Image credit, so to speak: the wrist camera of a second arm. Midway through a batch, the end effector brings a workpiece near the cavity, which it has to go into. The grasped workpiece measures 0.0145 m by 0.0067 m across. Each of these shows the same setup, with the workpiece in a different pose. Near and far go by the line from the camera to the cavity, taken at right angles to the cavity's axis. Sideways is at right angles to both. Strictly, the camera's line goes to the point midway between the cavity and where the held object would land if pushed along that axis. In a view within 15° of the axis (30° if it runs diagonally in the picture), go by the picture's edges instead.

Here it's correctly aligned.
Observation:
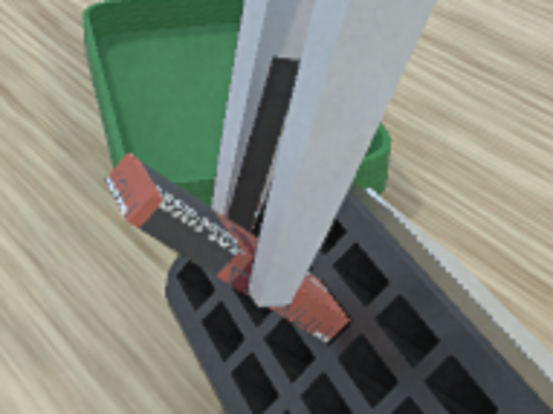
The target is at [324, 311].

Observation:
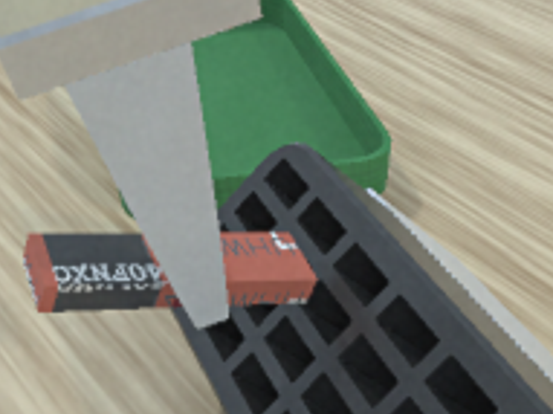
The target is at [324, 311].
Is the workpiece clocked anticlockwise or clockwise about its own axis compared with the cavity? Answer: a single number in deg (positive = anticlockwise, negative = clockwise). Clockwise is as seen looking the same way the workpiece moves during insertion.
-7

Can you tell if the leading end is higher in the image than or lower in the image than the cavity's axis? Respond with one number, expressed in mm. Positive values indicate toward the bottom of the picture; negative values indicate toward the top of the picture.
-4.6

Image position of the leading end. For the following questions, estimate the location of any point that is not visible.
[297, 267]

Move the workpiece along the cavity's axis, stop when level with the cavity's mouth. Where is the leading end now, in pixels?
[320, 282]

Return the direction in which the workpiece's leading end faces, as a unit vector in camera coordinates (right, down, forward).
[0.90, 0.00, 0.45]

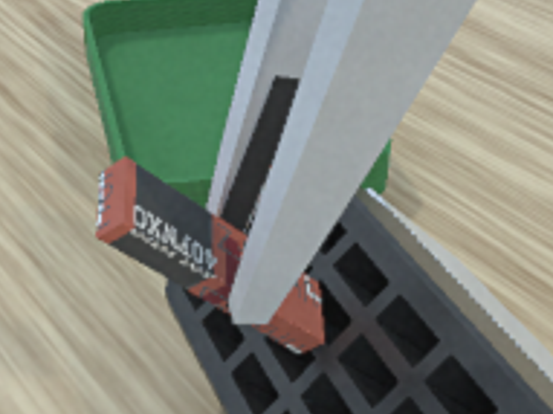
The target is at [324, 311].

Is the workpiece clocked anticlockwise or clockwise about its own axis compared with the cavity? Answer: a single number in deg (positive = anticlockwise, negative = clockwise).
-27

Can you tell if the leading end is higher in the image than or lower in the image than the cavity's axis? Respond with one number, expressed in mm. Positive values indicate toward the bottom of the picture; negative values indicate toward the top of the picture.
2.8

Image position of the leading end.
[308, 317]

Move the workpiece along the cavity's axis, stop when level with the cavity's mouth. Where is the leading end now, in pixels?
[314, 321]

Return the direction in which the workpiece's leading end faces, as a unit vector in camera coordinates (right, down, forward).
[0.66, 0.43, 0.61]

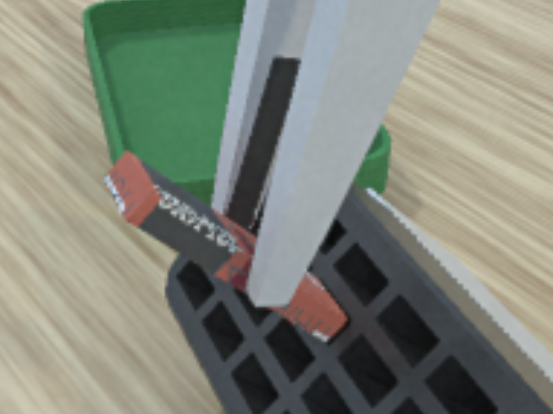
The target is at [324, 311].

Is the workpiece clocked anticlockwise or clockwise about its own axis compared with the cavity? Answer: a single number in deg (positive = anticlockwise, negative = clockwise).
0

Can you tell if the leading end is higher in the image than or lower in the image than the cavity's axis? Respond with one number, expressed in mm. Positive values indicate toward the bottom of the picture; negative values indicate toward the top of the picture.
0.0

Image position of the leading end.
[320, 309]

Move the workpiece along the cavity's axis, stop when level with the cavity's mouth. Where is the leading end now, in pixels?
[324, 311]

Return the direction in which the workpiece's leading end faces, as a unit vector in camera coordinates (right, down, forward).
[0.66, 0.44, 0.61]

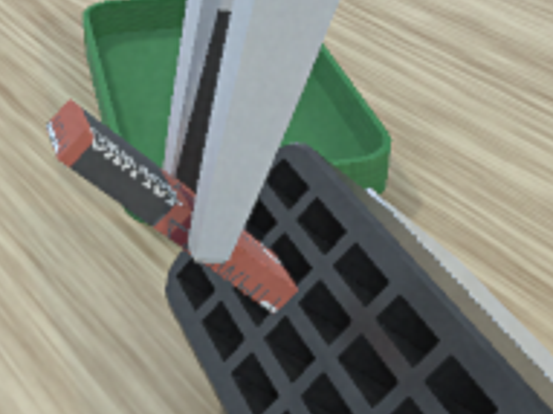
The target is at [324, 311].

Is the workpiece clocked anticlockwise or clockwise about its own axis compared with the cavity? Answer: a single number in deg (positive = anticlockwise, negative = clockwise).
0

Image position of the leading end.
[274, 282]

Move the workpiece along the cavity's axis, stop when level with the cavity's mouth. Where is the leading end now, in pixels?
[312, 306]

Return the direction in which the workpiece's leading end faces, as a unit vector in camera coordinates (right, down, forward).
[0.67, 0.51, 0.54]
